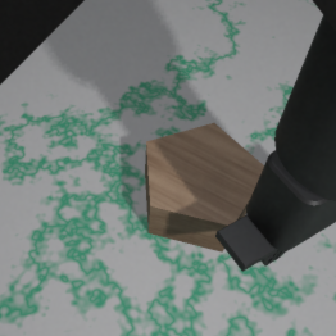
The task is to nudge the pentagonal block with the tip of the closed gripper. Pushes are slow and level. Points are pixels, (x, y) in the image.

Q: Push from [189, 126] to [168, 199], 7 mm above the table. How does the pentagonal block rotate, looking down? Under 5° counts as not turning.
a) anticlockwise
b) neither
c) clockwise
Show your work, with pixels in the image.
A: In the image, it goes mostly down.
The center of mass is at [198, 186]. Projected to the push's height, it's at [196, 194].
The push's line passes left of the center of mass.
Pushing down, left of the center of mass, turns it counterclockwise.
Answer: a
